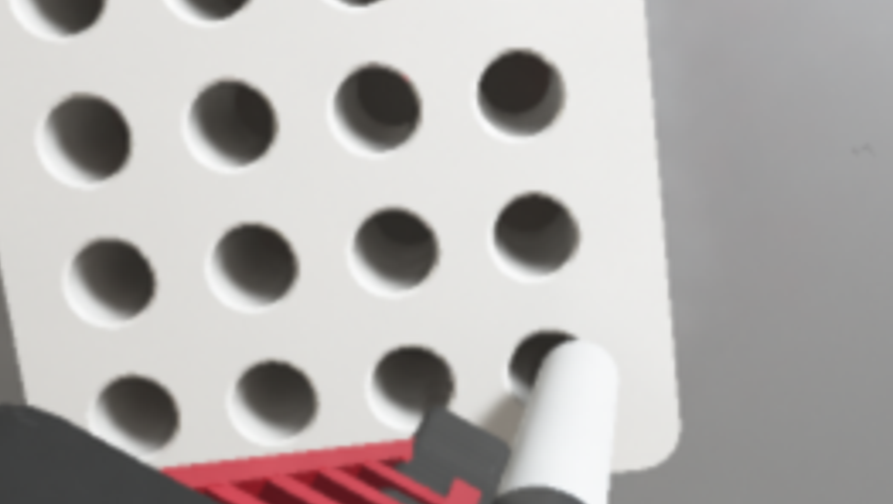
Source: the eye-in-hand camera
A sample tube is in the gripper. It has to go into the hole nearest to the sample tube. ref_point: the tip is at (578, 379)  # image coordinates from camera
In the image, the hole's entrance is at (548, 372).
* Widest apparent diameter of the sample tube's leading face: 71 px
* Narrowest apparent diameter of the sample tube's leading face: 69 px
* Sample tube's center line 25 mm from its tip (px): (571, 411)
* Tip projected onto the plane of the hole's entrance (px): (577, 374)
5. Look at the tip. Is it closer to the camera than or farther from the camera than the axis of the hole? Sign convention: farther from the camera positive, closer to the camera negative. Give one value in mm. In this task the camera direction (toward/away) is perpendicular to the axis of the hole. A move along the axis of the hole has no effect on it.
1
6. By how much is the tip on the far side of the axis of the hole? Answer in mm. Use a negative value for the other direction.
1
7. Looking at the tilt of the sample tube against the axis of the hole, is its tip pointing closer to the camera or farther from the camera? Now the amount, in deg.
4.3 deg farther
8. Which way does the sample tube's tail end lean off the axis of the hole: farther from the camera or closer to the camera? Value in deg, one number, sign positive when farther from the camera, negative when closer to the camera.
-4.3
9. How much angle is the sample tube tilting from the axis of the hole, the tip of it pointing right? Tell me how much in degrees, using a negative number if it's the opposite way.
5.3
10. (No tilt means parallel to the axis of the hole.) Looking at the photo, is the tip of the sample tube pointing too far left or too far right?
It's pointing too far right.
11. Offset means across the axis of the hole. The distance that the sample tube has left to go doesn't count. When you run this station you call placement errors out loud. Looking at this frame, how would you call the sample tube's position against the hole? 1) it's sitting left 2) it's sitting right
2
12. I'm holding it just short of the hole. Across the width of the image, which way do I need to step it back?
To the left.
